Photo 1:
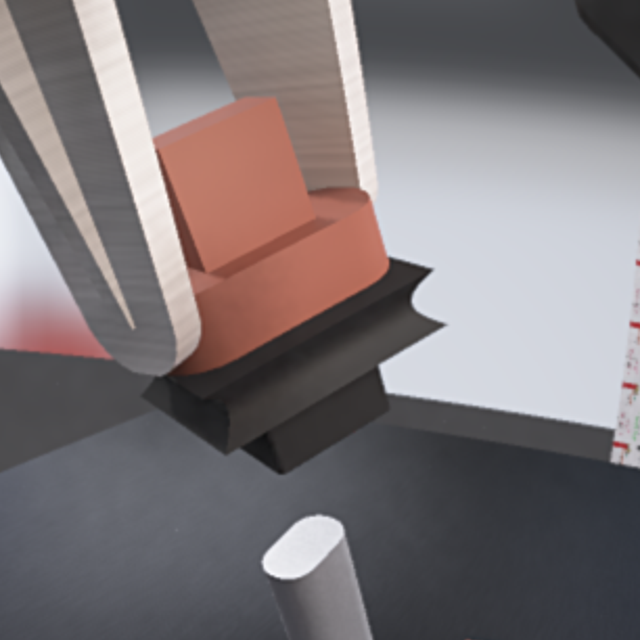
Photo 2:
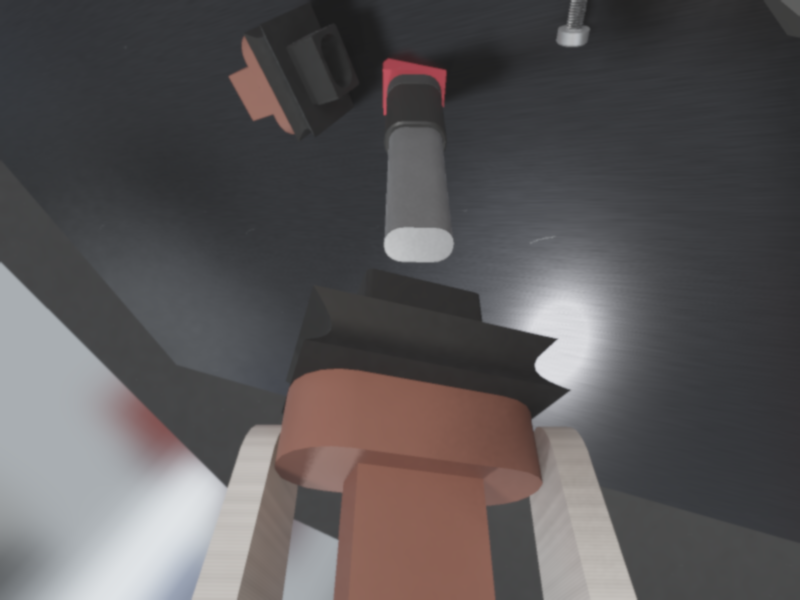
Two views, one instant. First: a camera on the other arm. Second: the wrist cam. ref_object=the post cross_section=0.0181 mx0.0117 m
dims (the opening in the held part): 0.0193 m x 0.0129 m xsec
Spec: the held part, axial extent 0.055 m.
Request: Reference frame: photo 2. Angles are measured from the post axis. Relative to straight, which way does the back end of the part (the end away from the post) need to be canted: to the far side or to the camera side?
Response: Camera side
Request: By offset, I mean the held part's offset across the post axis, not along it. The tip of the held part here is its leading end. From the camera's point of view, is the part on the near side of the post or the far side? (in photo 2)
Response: The near side.
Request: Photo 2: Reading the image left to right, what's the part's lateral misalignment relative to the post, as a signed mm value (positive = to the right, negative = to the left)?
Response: -2 mm
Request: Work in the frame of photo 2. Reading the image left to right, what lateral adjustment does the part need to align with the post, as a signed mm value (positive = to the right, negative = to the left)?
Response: +2 mm
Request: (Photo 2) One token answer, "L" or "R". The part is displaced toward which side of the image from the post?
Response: L
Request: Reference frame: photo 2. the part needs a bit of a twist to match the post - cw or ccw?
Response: ccw
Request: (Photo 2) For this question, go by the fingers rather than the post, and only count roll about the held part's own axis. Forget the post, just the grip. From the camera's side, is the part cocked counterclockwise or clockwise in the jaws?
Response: clockwise
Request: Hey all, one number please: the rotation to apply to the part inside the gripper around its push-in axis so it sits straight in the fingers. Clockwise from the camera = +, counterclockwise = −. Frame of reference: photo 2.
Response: -20°
